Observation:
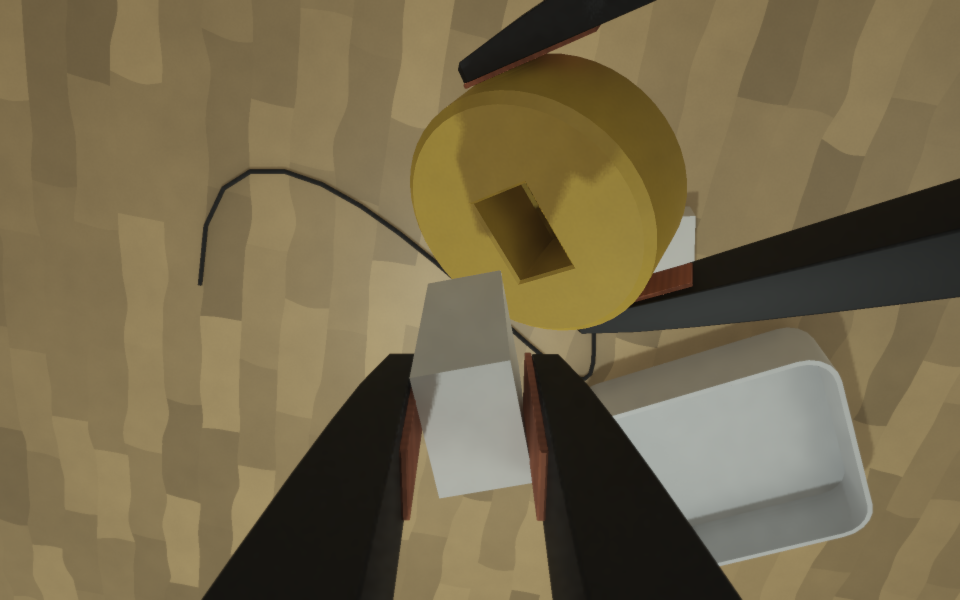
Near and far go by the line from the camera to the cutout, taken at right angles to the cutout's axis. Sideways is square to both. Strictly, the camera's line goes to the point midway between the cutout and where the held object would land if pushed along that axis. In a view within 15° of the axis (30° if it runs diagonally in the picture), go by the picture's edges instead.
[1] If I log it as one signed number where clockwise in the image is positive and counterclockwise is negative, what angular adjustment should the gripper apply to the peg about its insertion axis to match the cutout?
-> -20°

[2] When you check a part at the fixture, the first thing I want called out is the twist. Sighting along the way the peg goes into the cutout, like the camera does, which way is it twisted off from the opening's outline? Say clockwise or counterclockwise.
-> clockwise

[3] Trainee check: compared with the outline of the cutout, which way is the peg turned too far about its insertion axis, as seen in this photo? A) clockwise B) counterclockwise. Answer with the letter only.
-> A

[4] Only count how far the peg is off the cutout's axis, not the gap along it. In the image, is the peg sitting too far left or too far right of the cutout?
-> Right

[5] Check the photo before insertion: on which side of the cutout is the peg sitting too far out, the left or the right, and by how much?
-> The right, 4.3 mm

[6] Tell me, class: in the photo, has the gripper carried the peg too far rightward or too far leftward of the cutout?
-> It has carried it too far rightward.

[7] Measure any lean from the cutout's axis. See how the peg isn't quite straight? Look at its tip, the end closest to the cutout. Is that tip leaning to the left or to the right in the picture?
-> Left

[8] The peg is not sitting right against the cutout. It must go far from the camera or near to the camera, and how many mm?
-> Near to the camera, by 3.5 mm.

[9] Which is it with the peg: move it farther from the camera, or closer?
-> Move it closer to the camera, 3.5 mm.

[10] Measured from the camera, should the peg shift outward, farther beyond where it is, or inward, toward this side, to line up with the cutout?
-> Inward

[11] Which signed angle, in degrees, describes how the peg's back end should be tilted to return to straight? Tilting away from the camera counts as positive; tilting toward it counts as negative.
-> +32°

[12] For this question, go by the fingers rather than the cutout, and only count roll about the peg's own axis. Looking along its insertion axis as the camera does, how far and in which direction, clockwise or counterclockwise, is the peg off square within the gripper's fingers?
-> It's 11° counterclockwise off square in the fingers.
